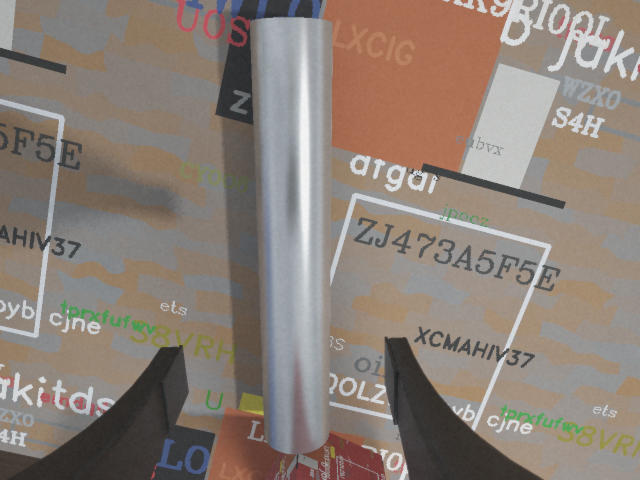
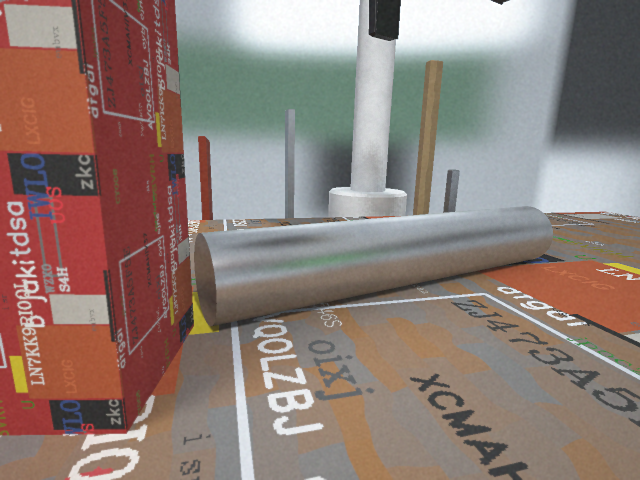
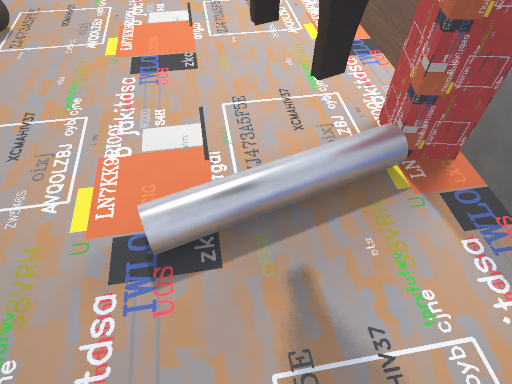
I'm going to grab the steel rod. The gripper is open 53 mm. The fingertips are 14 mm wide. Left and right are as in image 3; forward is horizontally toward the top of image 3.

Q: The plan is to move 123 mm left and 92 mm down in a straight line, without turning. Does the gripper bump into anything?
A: No.
